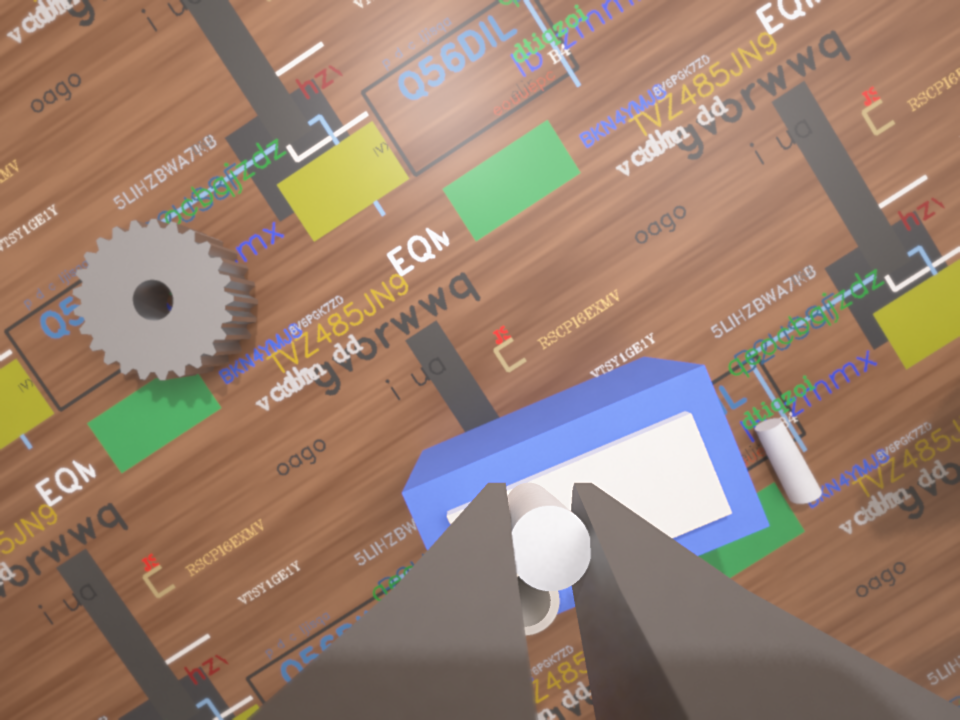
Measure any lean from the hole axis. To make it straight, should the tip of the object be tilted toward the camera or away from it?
The tip should be tilted 9° toward the camera.

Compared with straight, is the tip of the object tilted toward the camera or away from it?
The tip is tilted 9° away from the camera.

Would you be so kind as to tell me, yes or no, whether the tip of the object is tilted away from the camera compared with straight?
Yes

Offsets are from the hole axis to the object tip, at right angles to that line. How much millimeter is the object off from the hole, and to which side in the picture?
5.2 mm to the right

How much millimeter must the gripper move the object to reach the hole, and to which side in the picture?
5.2 mm to the left

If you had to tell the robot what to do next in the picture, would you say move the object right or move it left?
I'd say move it left.

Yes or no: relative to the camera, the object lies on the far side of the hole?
No
